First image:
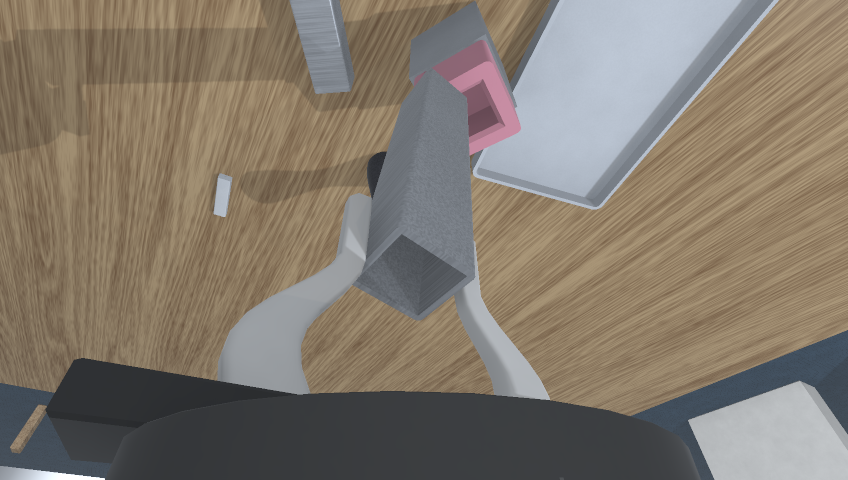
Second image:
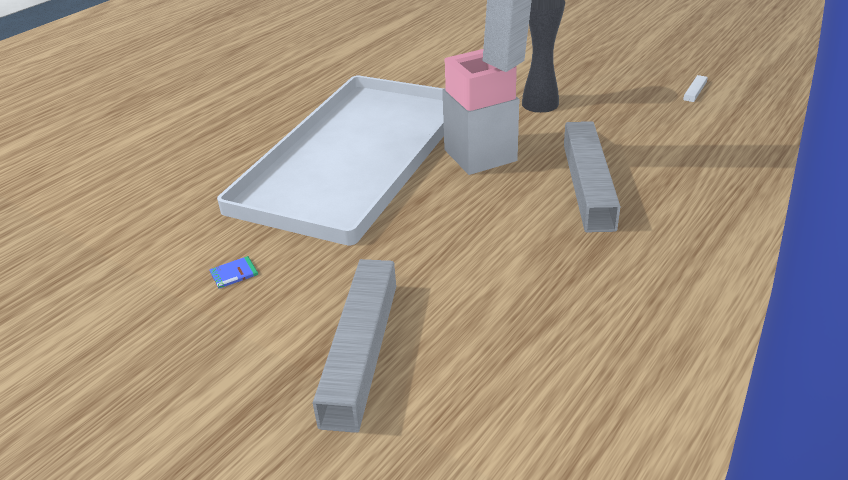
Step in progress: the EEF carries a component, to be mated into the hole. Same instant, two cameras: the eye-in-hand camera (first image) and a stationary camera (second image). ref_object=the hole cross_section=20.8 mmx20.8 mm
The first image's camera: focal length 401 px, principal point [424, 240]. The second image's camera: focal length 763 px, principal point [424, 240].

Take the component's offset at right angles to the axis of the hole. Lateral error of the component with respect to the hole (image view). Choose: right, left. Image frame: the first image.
Left

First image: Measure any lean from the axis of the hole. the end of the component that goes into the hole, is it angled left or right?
right

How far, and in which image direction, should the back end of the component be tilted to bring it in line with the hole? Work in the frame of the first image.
3° to the right

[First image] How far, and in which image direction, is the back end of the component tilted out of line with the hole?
3° to the left

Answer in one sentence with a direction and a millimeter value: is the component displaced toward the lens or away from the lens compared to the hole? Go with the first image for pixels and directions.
It is displaced 11.9 mm toward the lens.

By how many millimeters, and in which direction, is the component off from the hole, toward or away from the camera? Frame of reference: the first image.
11.9 mm toward the camera

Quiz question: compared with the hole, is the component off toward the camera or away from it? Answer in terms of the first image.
Toward it

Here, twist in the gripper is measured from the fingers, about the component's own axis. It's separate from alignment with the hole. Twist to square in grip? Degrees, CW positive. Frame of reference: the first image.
-9°

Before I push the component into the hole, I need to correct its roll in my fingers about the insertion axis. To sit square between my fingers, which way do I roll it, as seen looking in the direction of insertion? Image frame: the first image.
Counterclockwise

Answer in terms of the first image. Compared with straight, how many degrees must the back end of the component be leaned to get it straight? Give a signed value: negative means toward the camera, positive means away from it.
+7°

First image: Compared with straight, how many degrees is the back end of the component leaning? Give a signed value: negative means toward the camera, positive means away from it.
-7°

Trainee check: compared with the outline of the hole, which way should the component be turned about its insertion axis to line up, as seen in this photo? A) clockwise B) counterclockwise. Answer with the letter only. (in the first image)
A
